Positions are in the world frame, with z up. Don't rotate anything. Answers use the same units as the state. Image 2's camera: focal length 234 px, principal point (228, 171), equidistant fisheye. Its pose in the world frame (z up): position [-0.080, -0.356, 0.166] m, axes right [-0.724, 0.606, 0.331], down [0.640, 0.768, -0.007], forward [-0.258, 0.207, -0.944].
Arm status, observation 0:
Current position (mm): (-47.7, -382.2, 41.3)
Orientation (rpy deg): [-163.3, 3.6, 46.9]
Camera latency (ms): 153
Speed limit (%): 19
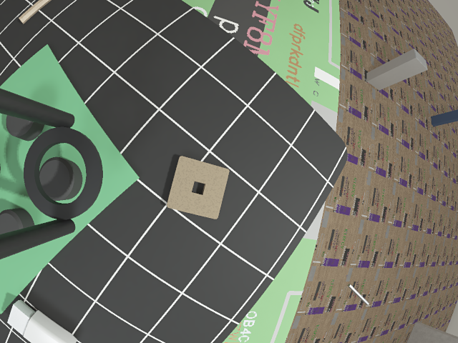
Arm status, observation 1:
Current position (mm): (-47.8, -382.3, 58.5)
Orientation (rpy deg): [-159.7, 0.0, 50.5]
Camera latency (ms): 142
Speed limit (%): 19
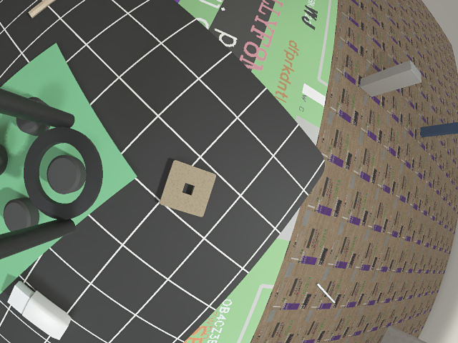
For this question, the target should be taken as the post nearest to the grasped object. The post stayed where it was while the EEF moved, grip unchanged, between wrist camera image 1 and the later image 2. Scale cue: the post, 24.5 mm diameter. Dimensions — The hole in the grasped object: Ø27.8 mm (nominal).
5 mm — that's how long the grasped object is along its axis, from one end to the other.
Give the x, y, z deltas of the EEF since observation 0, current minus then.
(-0.1, -0.1, 17.2)
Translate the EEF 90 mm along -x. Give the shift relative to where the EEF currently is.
(-90.0, 0.0, 0.0)
